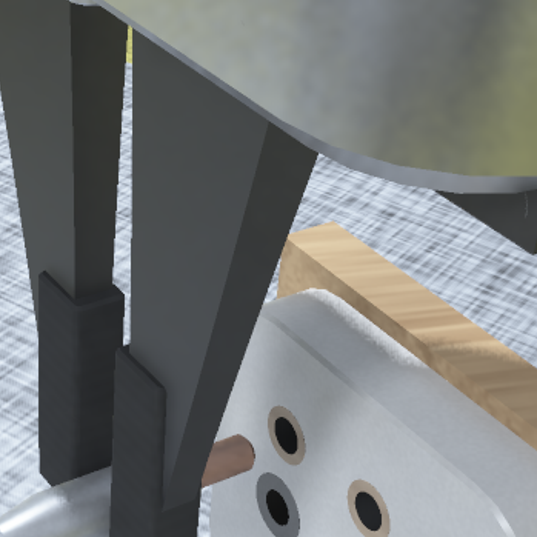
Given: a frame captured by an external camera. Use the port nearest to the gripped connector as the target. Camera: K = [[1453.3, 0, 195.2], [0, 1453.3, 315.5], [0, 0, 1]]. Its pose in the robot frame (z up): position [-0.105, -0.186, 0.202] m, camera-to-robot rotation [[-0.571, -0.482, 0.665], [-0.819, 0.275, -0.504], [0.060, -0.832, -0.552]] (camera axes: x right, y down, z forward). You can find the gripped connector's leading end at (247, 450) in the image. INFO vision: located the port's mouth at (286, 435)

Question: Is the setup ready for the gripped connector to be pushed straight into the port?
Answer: Yes. It's lined up and straight, so guide it straight in.

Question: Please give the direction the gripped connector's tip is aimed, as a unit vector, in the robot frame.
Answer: [-0.03, -1.00, 0.00]

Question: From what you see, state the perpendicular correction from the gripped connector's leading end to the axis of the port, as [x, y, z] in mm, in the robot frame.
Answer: [0.0, 0.0, 0.1]

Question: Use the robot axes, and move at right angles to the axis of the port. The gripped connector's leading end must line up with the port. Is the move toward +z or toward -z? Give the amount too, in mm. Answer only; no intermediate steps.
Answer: +z, 0.1 mm

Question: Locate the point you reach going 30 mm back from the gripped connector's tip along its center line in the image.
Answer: (65, 518)

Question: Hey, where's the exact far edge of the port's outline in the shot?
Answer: (277, 439)

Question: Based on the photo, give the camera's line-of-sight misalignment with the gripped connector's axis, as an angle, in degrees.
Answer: 60.6 deg

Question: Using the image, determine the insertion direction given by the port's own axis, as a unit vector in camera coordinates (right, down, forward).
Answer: [0.83, -0.26, 0.49]

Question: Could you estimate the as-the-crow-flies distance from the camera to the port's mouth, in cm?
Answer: 21.4 cm

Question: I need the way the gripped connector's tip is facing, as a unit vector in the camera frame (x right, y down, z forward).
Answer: [0.83, -0.26, 0.49]

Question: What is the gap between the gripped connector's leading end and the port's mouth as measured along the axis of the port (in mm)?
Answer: 7.0 mm

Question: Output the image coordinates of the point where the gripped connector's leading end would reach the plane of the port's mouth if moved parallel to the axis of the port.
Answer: (286, 435)

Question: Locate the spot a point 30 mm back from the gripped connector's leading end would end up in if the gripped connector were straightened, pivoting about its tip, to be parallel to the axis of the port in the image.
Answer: (65, 519)
